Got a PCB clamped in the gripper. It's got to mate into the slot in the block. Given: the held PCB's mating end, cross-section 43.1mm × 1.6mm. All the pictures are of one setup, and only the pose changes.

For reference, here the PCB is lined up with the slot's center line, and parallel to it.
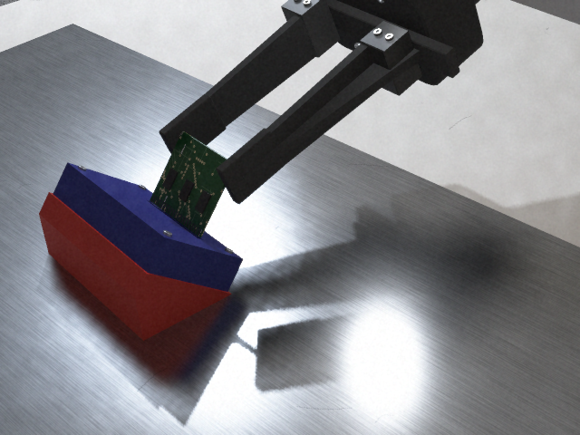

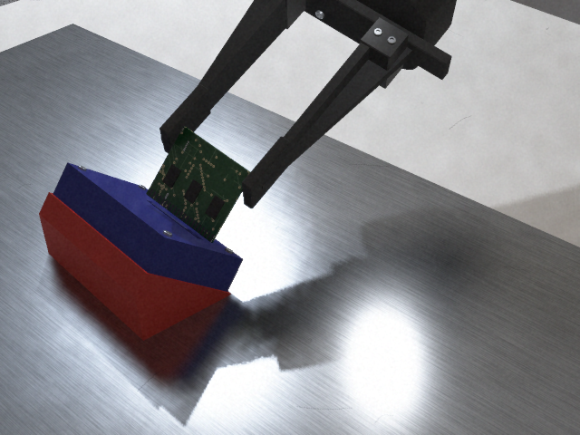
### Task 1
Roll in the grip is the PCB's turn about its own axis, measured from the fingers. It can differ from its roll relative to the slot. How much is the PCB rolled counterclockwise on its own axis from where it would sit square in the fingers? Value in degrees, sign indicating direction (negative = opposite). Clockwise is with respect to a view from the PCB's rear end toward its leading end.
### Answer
-8
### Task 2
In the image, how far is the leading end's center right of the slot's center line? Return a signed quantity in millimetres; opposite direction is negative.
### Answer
1.7
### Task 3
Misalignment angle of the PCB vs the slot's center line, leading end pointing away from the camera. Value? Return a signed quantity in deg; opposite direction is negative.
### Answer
4
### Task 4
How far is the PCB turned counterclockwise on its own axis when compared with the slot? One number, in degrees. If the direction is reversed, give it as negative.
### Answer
19
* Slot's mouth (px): (174, 219)

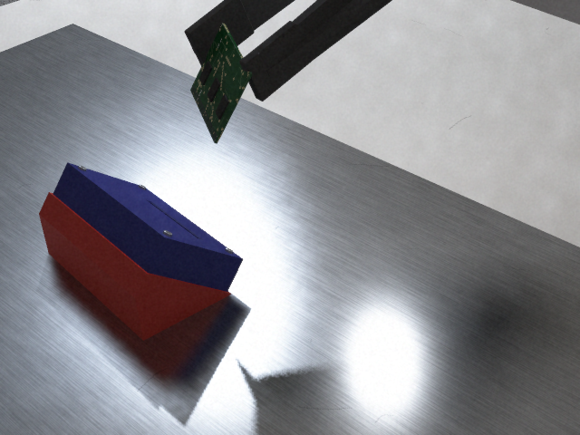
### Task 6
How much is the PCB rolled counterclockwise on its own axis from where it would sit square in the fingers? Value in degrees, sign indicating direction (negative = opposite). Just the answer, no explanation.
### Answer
-14
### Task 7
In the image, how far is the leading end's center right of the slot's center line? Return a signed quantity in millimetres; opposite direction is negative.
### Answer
-8.5
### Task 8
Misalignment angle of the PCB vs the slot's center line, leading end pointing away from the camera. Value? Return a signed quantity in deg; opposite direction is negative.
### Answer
22
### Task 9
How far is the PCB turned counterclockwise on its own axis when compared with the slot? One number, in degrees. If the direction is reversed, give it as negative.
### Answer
-12
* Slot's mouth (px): (174, 219)

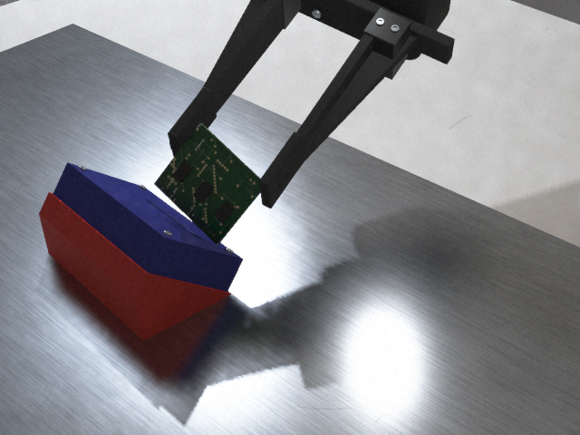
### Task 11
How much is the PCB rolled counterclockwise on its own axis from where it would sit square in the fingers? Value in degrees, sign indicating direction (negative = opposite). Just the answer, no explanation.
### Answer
-1
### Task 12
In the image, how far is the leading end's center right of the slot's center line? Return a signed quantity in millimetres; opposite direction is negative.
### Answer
3.9
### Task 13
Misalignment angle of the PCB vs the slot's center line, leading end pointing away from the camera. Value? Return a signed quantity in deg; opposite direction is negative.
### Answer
12
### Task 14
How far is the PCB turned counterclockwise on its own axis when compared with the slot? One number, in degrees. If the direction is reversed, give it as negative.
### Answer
27
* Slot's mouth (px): (174, 219)

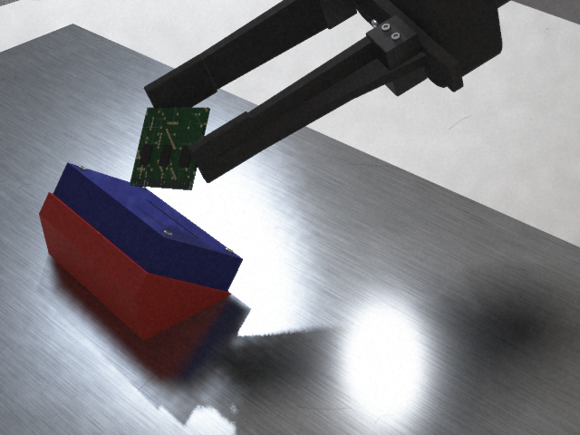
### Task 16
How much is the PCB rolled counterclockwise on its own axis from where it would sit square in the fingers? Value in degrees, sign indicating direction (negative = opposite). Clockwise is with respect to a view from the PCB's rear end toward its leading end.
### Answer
0
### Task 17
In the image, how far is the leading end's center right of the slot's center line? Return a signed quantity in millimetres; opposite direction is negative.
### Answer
-12.3
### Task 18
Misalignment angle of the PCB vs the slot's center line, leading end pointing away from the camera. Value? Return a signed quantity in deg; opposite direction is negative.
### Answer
-15
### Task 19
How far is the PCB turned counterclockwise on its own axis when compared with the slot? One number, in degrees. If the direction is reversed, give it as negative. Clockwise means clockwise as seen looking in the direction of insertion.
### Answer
-1
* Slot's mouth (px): (174, 219)

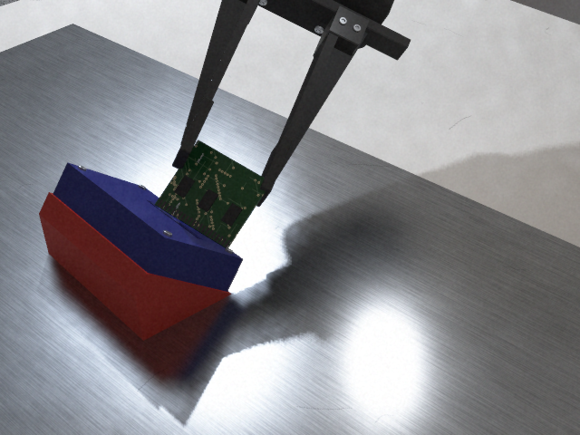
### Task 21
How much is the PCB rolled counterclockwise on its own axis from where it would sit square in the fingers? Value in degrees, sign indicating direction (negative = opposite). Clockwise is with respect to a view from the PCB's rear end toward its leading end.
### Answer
-24
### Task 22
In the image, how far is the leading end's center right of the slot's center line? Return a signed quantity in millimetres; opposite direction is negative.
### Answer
8.5
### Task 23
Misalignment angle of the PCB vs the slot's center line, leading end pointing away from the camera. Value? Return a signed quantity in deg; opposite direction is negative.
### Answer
-15
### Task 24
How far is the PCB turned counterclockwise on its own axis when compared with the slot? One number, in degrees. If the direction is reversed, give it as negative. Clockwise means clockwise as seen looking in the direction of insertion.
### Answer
25
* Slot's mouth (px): (174, 219)

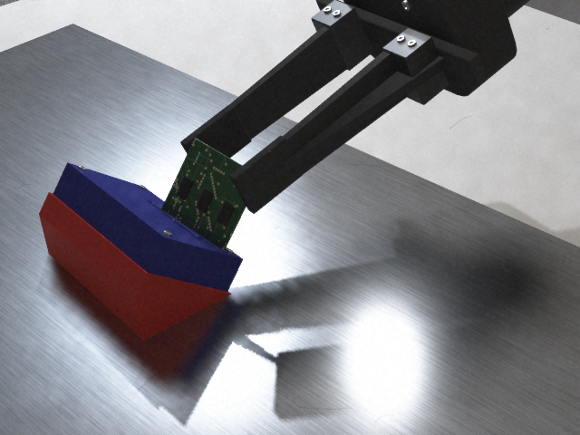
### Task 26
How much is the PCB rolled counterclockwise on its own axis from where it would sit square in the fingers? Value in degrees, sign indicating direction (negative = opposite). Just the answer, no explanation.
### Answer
16
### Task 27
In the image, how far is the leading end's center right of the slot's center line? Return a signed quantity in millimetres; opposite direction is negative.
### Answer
9.6
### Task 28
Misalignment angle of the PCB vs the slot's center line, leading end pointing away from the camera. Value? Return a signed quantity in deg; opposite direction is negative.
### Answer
0
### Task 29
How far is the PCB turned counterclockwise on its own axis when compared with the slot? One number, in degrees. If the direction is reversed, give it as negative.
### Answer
10
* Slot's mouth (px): (174, 219)

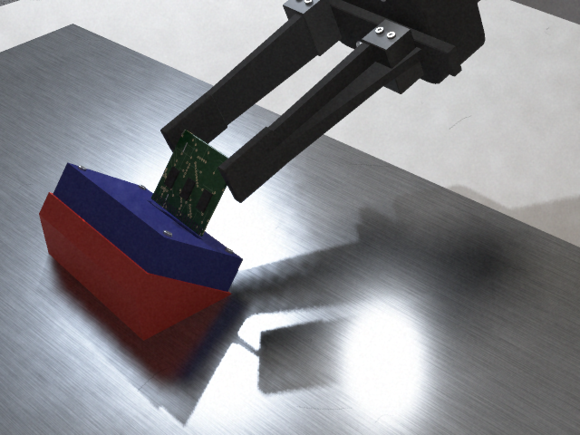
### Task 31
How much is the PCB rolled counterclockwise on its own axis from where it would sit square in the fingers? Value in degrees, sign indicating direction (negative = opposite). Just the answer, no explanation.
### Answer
0
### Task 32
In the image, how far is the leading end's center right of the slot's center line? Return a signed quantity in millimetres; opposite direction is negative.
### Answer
0.2
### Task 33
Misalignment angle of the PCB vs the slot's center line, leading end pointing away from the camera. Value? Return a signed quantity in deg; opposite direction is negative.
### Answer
0
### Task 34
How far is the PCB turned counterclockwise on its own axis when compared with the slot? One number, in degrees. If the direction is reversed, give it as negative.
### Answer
0
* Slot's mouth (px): (174, 219)
